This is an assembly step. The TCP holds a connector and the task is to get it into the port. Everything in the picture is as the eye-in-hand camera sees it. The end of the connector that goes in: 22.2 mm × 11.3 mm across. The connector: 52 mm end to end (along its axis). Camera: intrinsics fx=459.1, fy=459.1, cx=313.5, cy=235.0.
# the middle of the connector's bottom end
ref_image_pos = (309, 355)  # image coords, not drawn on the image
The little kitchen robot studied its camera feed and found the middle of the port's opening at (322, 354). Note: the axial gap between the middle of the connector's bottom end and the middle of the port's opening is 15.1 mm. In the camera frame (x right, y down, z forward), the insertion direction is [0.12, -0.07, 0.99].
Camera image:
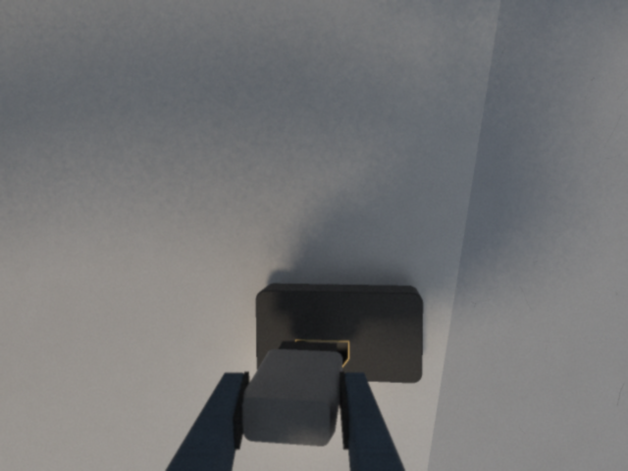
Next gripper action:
Swing the connector's tail end 3° toward the viewer, pivoting on its tip. Shift the connector 0.0048 m to the right and 0.0033 m away from the viewer. Then slide it straight in.
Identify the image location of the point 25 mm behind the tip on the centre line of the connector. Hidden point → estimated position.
(300, 382)
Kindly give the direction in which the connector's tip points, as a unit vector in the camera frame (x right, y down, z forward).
[0.13, -0.13, 0.98]
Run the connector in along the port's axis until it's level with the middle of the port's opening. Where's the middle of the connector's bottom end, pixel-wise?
(314, 343)
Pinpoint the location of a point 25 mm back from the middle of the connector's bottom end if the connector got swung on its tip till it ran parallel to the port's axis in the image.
(300, 377)
